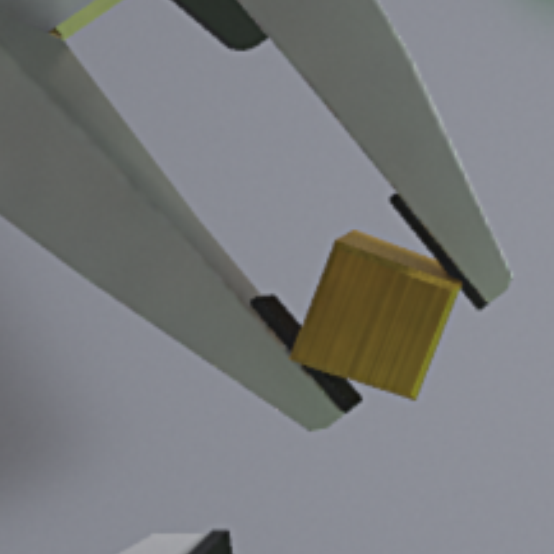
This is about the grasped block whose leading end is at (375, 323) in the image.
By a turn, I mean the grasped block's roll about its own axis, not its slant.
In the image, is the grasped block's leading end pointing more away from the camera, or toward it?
toward
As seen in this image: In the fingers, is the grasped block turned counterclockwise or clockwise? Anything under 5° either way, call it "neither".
counterclockwise
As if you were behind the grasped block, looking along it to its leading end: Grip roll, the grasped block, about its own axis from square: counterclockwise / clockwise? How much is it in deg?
30.6° clockwise
